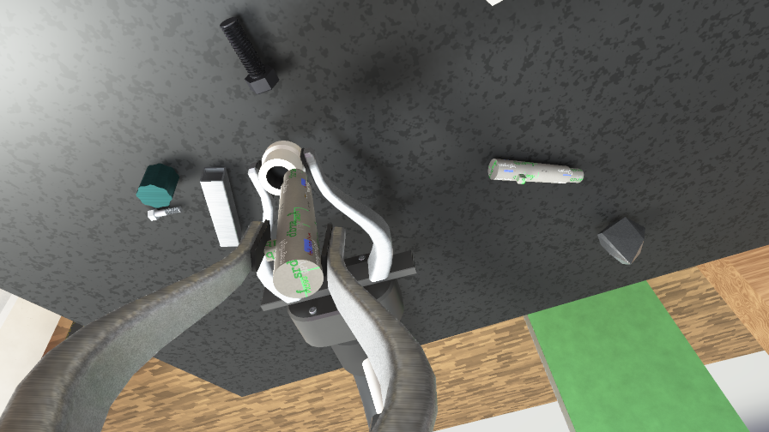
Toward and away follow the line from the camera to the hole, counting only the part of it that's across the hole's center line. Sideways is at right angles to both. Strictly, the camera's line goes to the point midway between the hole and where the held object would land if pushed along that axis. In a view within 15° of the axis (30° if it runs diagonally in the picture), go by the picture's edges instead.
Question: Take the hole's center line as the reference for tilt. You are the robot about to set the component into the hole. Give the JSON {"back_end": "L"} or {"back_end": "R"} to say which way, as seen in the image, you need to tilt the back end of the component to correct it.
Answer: {"back_end": "L"}
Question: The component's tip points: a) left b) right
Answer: a
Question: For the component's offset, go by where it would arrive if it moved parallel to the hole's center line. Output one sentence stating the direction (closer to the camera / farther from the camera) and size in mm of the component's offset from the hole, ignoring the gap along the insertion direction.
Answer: The component is 6 mm closer to the camera.
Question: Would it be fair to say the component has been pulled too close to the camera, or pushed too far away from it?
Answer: pulled
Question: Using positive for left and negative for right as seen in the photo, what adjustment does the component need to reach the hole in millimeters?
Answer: +8 mm
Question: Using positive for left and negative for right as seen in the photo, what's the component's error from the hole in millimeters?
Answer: -8 mm
